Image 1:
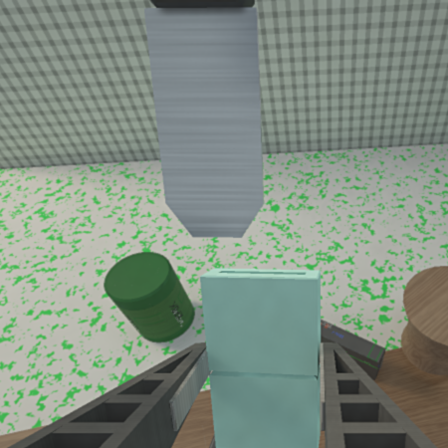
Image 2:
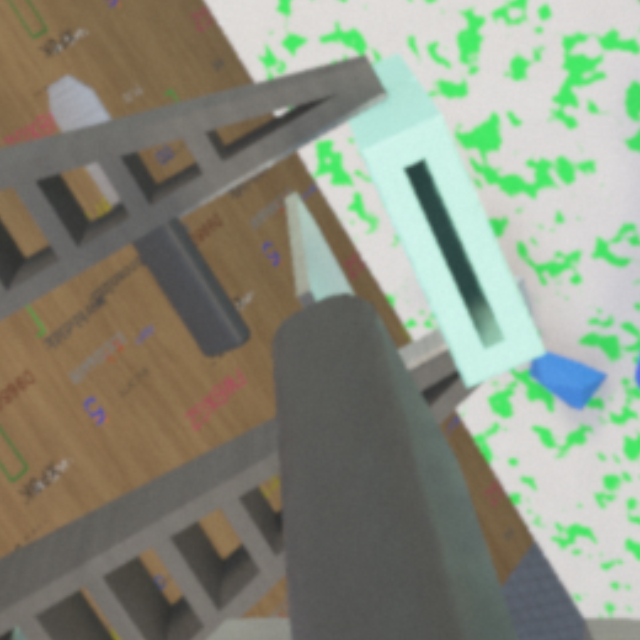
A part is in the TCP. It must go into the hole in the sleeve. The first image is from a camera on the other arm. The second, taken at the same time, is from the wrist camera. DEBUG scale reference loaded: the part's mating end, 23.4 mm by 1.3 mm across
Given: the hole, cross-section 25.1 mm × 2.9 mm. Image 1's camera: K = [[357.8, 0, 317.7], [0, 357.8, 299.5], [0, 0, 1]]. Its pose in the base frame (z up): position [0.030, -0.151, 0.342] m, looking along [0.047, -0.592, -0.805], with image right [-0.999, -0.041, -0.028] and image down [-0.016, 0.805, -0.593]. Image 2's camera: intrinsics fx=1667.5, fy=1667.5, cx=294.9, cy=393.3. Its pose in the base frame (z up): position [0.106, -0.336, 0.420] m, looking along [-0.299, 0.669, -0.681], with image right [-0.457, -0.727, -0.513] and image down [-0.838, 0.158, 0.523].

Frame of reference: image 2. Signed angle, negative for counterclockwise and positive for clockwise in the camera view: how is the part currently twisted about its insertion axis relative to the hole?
-3.1°
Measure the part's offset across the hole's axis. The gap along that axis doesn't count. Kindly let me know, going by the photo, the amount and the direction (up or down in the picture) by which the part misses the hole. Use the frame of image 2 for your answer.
Up, 1 mm
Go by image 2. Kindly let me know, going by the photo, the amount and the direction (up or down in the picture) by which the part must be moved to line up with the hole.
Down, 1 mm
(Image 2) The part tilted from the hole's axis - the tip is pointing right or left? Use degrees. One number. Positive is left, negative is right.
0.1
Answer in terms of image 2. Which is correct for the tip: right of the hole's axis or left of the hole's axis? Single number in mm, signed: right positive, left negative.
-15
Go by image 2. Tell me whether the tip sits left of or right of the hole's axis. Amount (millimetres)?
left, 15 mm
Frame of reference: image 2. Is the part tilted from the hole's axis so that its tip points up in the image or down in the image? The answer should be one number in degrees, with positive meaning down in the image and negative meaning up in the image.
-0.3
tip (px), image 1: [217, 237]
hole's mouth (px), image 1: [262, 272]
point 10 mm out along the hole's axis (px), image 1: [260, 237]
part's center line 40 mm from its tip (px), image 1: [203, 48]
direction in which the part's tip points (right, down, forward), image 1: [-0.01, 0.96, 0.29]
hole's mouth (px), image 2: [455, 255]
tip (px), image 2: [336, 268]
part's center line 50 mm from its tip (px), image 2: [369, 417]
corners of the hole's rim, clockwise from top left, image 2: [402, 168], [424, 157], [506, 340], [484, 350]
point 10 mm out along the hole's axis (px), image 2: [465, 276]
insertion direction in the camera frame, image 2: [-0.03, -0.32, 0.95]
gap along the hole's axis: 11 mm
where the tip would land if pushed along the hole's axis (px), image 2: [331, 245]
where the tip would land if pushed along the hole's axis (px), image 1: [220, 282]
